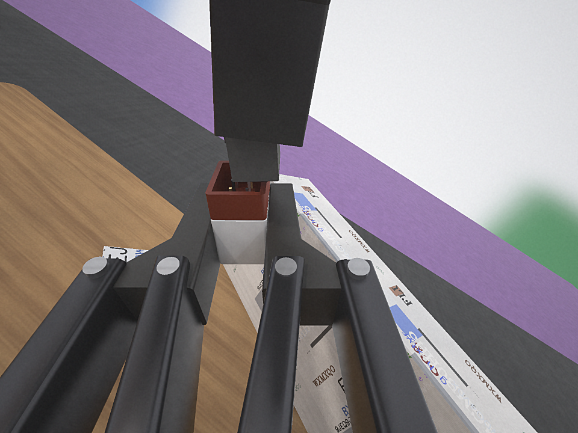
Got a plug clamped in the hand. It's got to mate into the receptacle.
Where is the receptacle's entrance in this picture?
(239, 176)

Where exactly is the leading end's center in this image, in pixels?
(258, 168)

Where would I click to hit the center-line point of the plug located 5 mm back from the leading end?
(256, 149)

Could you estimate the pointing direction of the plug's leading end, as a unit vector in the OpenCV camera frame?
[0.03, 0.80, 0.60]

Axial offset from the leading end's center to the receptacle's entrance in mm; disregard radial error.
2 mm

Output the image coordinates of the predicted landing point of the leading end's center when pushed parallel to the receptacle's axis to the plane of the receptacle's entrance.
(258, 175)

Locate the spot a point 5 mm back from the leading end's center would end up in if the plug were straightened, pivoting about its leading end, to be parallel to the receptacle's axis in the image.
(257, 150)

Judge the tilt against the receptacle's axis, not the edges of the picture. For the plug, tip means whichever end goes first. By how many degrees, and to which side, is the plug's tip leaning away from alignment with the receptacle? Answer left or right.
2 degrees, right

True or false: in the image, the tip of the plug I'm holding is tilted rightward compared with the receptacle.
True

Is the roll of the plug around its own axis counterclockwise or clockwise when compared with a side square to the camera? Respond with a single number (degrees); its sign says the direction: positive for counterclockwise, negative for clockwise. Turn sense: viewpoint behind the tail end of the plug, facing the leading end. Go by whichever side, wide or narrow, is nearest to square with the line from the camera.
-7

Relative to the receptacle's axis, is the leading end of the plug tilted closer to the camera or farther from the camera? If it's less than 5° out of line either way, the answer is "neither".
neither

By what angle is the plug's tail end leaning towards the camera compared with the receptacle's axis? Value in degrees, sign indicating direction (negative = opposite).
-1

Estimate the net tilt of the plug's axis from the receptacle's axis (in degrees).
2
